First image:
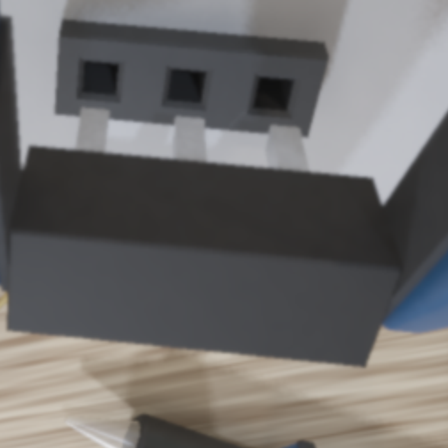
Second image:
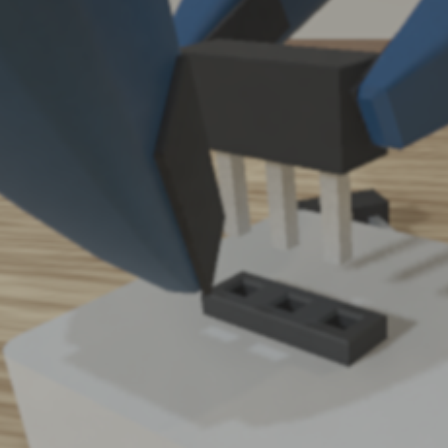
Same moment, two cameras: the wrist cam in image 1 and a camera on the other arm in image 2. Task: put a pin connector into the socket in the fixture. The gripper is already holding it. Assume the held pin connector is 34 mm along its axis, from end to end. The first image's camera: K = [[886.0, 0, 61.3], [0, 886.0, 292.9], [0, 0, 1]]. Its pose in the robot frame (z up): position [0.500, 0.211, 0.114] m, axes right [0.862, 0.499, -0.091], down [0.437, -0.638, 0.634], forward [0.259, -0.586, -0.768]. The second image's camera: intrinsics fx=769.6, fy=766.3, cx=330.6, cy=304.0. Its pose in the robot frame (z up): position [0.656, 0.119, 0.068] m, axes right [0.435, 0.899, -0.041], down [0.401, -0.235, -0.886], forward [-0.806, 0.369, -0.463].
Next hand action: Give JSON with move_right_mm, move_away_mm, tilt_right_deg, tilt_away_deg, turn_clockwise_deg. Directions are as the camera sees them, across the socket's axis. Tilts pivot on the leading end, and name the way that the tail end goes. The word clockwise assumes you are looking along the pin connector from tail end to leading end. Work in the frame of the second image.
{"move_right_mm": 0.0, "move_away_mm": 0.0, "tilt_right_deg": 0, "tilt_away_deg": 0, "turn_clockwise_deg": 0}
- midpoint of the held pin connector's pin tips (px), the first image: [188, 130]
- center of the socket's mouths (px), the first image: [186, 88]
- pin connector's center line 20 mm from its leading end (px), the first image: [191, 219]
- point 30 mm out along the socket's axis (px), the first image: [191, 210]
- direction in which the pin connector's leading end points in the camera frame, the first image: [0.09, -0.63, 0.77]
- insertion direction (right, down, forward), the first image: [0.09, -0.63, 0.77]
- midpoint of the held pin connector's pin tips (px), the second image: [285, 245]
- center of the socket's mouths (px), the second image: [290, 302]
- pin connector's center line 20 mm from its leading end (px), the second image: [277, 138]
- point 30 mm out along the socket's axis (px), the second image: [278, 148]
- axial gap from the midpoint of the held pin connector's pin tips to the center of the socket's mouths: 12 mm
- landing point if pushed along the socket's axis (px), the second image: [290, 302]
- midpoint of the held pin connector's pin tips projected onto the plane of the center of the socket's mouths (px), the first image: [186, 88]
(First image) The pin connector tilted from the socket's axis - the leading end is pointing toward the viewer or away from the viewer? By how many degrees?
0 degrees
